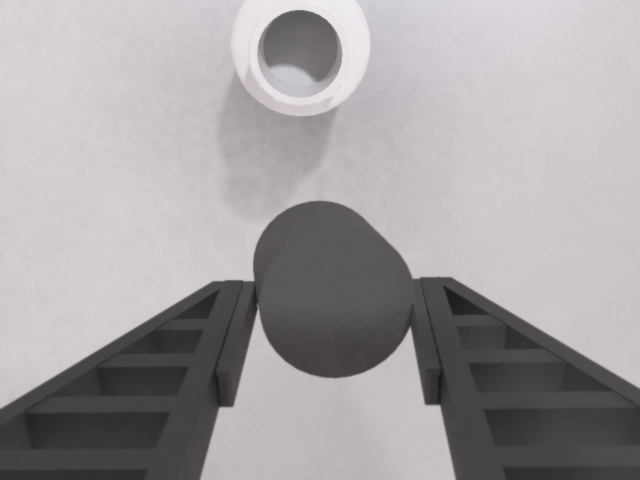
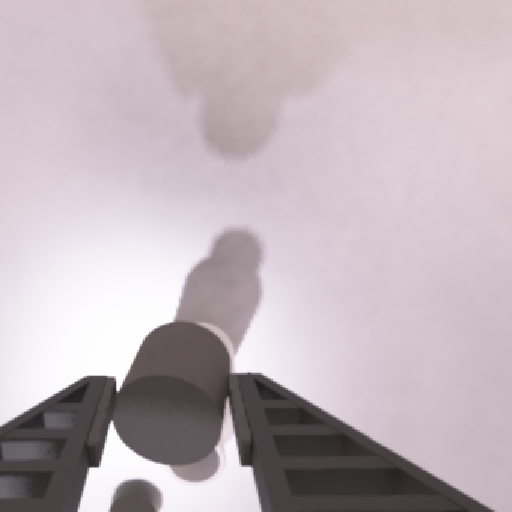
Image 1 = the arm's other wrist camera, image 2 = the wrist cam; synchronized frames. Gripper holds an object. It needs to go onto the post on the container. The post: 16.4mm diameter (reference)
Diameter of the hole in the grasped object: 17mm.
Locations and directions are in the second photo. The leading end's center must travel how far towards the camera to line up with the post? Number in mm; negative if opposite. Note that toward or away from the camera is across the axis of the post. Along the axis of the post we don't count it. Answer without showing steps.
-31.9
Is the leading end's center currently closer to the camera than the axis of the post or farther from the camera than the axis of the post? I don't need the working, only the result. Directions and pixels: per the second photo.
closer
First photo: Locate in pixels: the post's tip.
[299, 54]
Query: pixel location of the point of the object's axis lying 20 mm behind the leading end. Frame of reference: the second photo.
[166, 418]
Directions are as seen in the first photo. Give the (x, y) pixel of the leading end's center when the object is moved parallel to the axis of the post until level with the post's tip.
[317, 247]
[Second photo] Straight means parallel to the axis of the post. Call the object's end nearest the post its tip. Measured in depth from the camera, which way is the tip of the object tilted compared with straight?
Toward the camera
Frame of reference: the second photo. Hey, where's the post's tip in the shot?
[194, 461]
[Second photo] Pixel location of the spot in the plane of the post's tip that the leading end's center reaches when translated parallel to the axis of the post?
[185, 347]
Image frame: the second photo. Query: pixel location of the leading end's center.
[183, 363]
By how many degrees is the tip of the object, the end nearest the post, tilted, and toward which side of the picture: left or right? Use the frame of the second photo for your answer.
6° to the right
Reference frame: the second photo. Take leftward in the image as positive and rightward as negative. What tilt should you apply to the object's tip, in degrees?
6°
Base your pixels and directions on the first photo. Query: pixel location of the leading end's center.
[317, 264]
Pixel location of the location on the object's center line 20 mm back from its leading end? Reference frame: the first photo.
[337, 301]
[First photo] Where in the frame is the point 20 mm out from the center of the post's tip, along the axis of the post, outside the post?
[298, 65]
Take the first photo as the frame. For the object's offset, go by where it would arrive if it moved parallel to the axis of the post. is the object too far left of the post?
no
